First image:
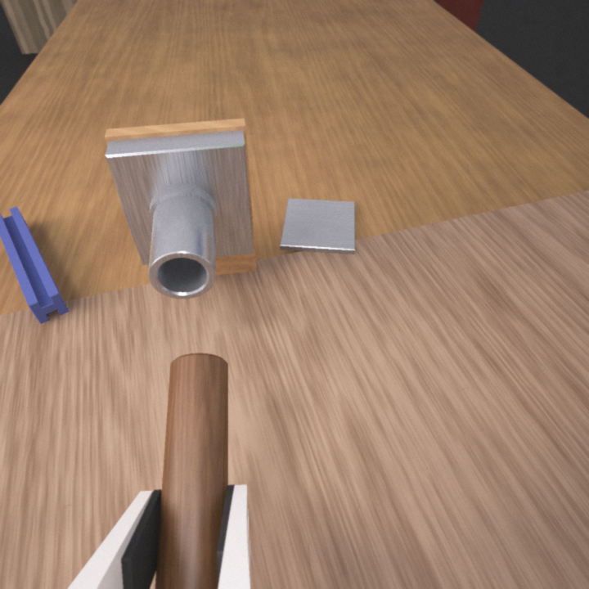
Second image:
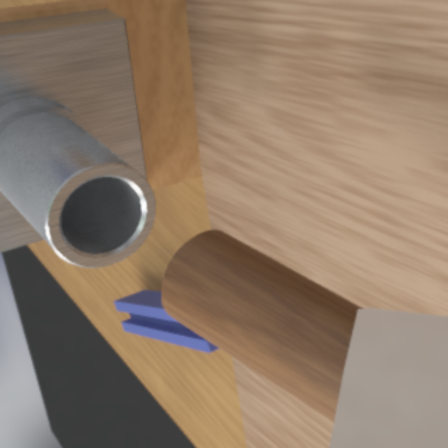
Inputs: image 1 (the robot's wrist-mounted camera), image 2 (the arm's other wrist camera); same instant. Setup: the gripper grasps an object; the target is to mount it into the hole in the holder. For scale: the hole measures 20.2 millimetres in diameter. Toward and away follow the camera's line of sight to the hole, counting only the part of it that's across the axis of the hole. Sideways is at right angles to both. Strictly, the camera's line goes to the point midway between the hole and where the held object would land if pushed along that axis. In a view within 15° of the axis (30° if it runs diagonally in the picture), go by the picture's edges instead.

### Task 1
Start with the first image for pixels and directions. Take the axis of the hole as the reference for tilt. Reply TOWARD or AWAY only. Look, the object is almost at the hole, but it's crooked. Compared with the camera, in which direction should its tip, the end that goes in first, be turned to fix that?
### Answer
AWAY
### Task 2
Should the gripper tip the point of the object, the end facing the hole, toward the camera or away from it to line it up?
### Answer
Away from it
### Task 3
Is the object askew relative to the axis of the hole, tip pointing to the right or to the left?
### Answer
right
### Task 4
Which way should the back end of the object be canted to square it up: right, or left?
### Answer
It should be canted right.
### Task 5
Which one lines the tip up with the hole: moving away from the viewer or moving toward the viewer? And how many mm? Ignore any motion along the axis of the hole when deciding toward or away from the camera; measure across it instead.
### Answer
0.0 mm
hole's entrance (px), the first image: (182, 277)
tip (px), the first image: (199, 362)
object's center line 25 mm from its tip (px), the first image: (197, 435)
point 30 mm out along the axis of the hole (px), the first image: (181, 334)
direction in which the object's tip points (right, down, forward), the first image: [-0.06, -0.87, 0.49]
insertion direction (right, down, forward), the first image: [-0.14, -0.72, 0.67]
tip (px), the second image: (195, 273)
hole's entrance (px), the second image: (104, 217)
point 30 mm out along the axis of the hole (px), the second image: (163, 272)
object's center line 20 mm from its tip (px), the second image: (270, 317)
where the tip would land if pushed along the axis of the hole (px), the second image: (104, 193)
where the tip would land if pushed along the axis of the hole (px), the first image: (198, 277)
